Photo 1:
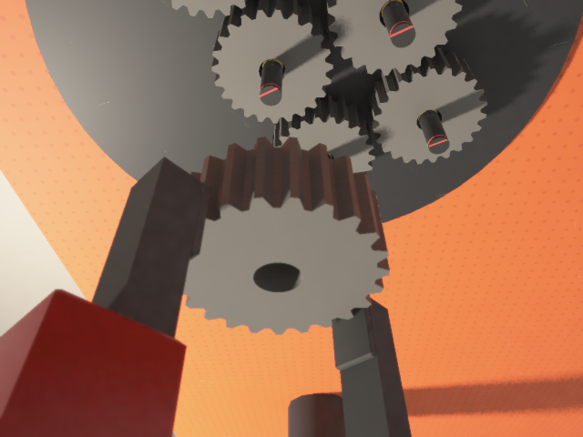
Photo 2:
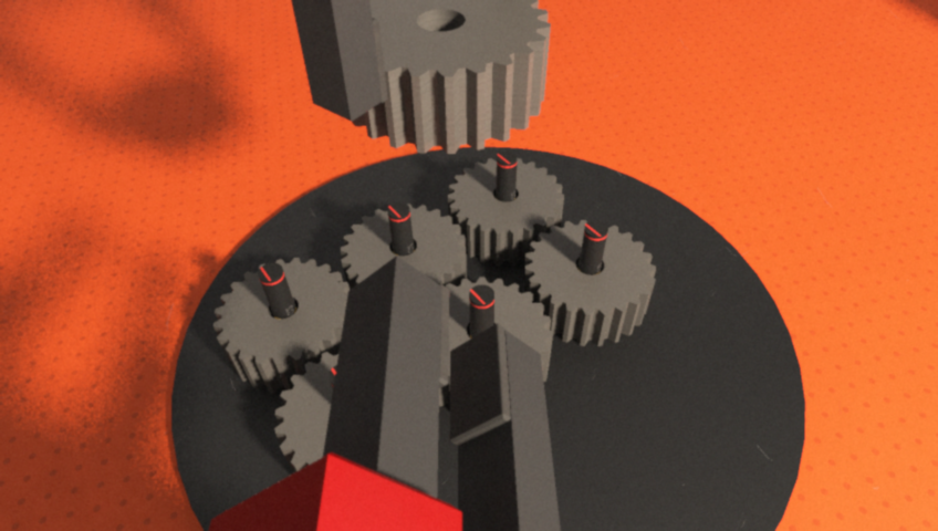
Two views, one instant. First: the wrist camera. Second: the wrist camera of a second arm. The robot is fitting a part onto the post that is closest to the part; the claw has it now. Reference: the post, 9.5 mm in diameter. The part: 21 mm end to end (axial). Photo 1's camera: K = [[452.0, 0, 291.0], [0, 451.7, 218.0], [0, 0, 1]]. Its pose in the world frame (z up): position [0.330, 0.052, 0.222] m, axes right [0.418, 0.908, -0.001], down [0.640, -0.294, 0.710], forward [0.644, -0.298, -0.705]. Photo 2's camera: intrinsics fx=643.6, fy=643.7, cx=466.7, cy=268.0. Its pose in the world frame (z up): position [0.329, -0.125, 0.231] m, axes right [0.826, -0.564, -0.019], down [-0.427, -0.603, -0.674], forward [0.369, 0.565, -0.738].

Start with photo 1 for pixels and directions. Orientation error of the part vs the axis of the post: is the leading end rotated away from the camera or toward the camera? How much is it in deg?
Toward, 0.6 degrees
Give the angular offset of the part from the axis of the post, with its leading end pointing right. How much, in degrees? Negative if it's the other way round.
-0.9
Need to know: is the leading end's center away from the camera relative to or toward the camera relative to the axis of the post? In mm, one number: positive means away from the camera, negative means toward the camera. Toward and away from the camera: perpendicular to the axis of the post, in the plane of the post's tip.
-9.9
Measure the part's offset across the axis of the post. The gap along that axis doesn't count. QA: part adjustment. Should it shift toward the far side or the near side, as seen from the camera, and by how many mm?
Far side, 9.9 mm
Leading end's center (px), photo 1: (278, 217)
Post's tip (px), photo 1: (270, 96)
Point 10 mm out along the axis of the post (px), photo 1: (269, 108)
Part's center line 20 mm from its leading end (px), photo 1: (278, 273)
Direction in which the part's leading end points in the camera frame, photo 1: [-0.01, -0.72, 0.70]
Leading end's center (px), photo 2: (444, 93)
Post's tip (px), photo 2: (481, 294)
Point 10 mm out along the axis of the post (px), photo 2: (481, 276)
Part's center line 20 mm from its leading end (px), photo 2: (441, 25)
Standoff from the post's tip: 83.2 mm
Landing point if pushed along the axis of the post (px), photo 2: (454, 287)
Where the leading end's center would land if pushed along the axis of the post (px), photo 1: (282, 75)
